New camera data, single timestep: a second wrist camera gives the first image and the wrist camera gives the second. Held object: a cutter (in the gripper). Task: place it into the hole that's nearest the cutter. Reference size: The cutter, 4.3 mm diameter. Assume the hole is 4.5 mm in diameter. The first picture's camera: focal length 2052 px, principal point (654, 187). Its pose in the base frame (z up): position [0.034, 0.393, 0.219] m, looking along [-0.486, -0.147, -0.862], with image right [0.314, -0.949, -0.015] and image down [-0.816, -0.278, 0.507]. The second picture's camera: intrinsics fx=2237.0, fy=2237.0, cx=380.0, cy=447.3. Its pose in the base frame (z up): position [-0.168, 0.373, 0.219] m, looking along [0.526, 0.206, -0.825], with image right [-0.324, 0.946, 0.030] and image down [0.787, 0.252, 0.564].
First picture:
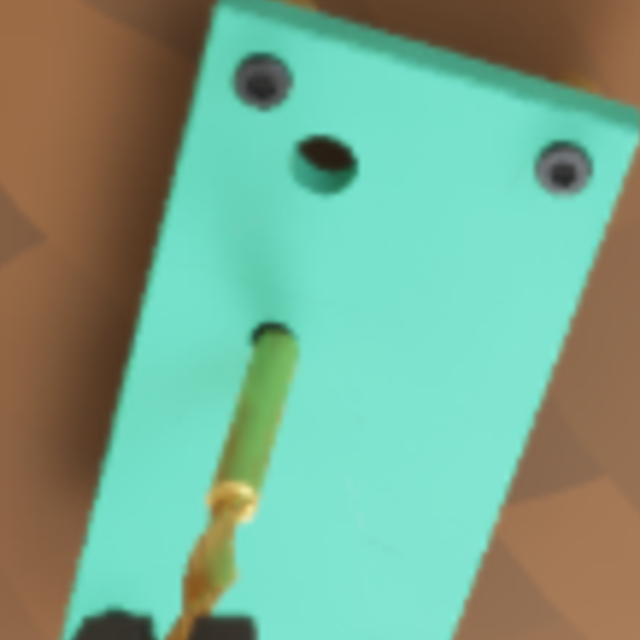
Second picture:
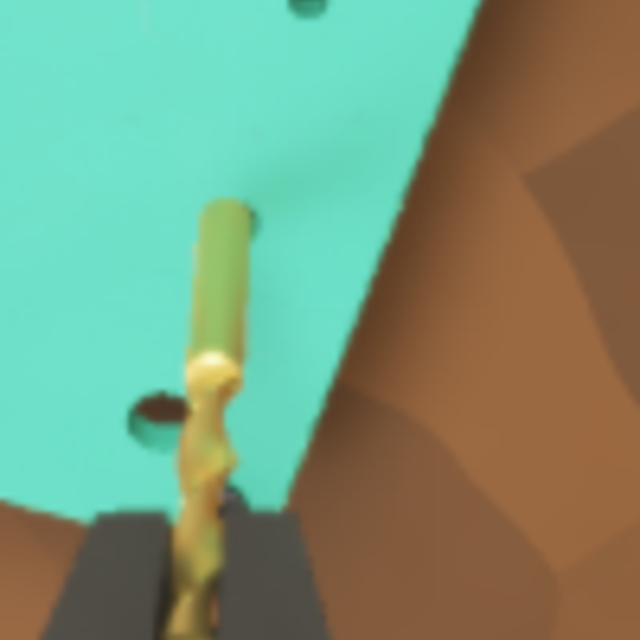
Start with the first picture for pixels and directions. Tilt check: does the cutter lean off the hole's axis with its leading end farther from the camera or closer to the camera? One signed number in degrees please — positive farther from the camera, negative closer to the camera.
1
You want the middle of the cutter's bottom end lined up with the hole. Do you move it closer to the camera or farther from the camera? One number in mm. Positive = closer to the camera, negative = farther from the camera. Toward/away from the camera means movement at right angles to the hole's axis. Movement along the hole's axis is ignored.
0
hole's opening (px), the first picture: (272, 341)
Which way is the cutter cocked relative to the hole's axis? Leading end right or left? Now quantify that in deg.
0°
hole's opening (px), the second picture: (231, 224)
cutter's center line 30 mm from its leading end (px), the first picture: (217, 552)
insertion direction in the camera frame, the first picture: [0.01, -0.51, 0.86]
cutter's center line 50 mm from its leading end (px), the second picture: (196, 616)
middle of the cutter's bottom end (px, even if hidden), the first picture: (277, 347)
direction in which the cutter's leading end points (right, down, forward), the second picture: [-0.02, -0.58, 0.81]
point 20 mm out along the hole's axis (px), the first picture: (232, 473)
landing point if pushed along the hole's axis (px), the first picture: (278, 346)
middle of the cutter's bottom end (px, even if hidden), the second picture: (225, 218)
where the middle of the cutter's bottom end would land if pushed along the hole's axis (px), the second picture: (225, 217)
